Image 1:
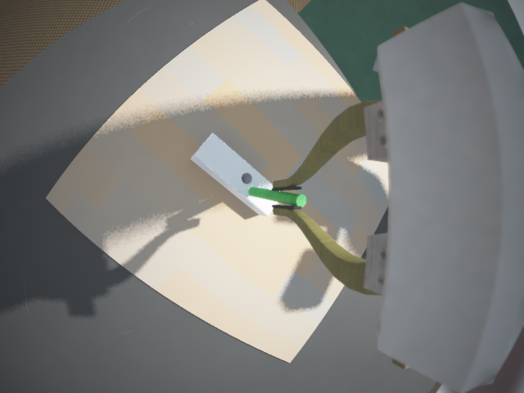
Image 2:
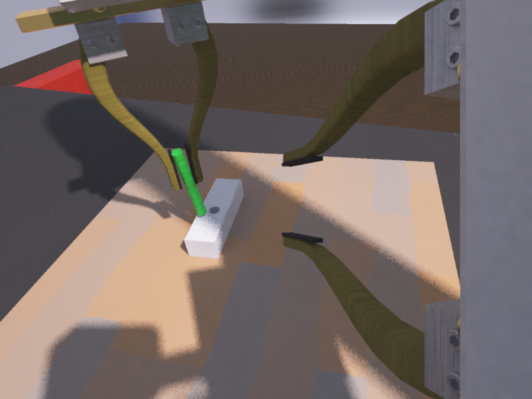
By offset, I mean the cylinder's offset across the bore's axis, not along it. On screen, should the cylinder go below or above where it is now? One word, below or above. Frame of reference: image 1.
above

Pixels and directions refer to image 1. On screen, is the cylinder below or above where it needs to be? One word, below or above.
below

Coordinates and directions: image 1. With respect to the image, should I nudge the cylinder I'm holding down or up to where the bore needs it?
up

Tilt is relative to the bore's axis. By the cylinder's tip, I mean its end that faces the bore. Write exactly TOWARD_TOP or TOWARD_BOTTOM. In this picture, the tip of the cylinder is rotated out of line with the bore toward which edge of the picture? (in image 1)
TOWARD_TOP

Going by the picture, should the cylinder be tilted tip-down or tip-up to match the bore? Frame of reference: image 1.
tip-down

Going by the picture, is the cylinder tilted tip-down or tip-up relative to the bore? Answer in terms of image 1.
tip-up

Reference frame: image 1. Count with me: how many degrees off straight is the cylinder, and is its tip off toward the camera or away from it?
5 degrees, toward the camera.

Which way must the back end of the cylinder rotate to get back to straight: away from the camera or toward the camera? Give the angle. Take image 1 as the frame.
Toward the camera, 5°

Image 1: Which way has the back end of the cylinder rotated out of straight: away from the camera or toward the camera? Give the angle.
Away from the camera, 5°
